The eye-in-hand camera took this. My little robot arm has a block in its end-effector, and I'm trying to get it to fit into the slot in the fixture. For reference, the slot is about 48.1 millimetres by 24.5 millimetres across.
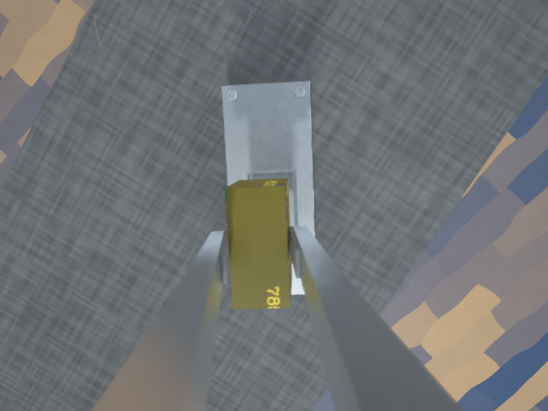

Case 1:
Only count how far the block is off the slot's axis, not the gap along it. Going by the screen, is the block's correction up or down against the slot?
The correction is down on the screen.
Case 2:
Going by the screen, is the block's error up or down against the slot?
The error is up on the screen.
